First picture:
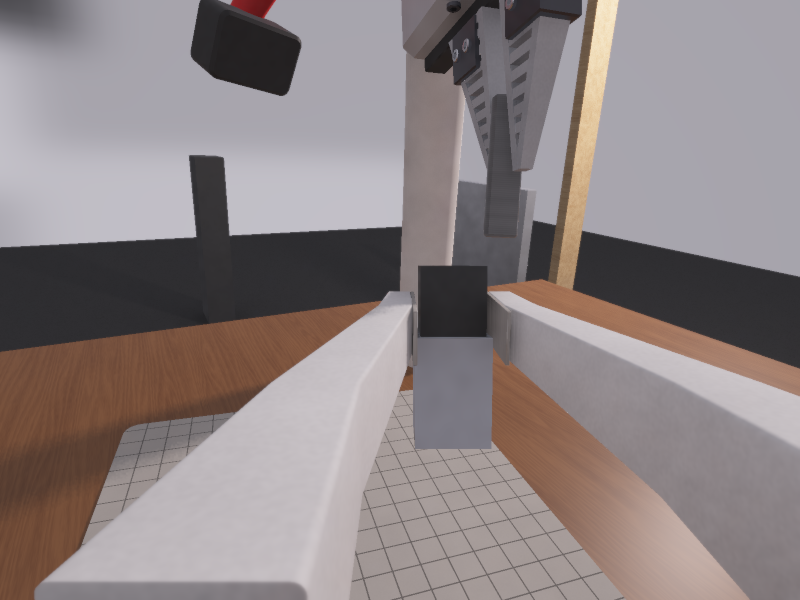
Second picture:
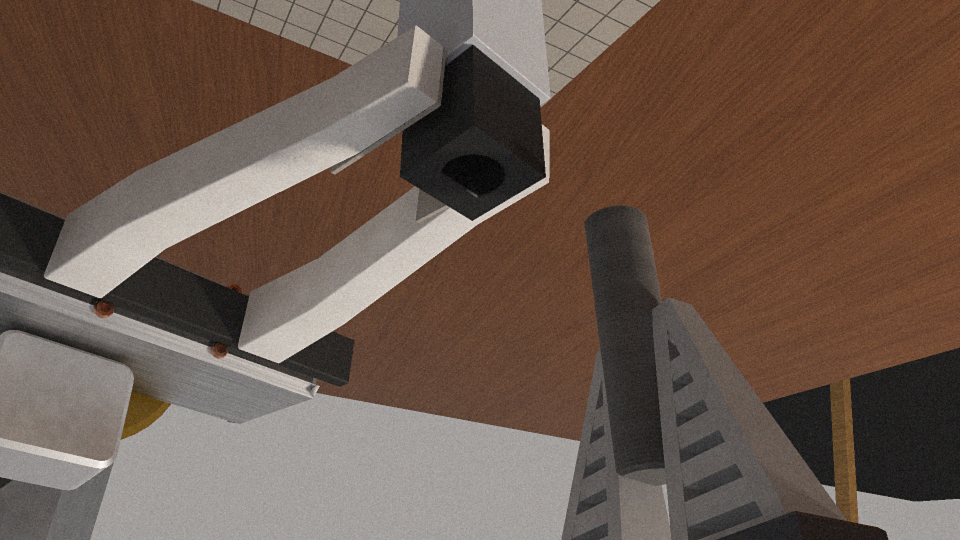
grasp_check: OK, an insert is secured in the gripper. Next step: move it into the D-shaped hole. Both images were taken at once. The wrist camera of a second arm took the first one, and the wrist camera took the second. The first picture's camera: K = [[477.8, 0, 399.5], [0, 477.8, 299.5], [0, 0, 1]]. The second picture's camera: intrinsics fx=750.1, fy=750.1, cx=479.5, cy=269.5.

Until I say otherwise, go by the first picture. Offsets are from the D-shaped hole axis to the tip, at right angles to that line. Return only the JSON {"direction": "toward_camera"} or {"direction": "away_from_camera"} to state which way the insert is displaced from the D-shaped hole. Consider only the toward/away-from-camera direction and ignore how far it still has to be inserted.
{"direction": "away_from_camera"}
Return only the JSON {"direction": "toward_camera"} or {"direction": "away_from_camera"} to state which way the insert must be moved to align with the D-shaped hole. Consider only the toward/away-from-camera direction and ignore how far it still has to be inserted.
{"direction": "toward_camera"}
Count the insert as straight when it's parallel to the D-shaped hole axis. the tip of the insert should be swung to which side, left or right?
right
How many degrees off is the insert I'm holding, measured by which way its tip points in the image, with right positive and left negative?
-3°
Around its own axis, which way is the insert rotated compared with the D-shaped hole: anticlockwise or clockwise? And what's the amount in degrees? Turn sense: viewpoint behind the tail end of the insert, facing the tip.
Anticlockwise, 1°
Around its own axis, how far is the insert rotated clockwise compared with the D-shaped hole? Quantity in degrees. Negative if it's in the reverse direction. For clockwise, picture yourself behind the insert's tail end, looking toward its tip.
-1
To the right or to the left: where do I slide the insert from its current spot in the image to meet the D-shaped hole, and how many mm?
To the left, 15 mm
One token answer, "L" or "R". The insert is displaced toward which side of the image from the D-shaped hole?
R
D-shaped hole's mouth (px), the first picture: (450, 265)
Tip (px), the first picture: (499, 237)
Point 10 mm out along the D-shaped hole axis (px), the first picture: (450, 231)
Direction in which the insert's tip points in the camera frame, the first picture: [-0.05, 0.99, 0.10]
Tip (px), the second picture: (614, 221)
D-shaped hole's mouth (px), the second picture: (473, 177)
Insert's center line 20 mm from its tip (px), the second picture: (630, 326)
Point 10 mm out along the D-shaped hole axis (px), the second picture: (473, 222)
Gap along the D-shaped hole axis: 9 mm
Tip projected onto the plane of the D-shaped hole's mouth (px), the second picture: (608, 180)
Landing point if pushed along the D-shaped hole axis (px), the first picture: (499, 265)
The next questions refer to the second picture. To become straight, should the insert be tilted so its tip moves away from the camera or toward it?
It should be tilted so its tip moves away from the camera.
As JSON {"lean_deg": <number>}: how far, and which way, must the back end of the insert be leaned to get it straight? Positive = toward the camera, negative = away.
{"lean_deg": 3}
